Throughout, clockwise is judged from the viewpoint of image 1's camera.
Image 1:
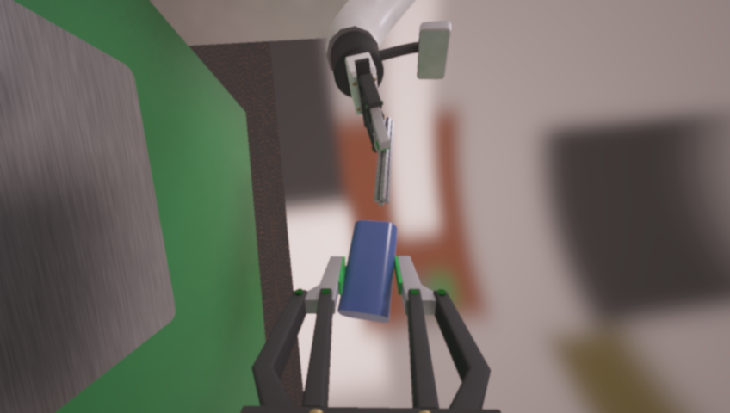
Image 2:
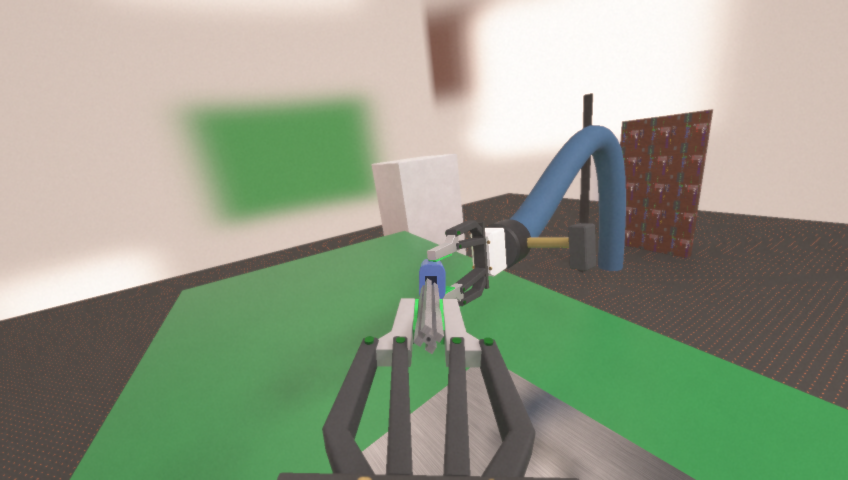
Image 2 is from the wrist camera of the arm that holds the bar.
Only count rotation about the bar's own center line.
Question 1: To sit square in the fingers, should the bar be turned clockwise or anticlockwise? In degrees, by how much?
clockwise, 31.7°
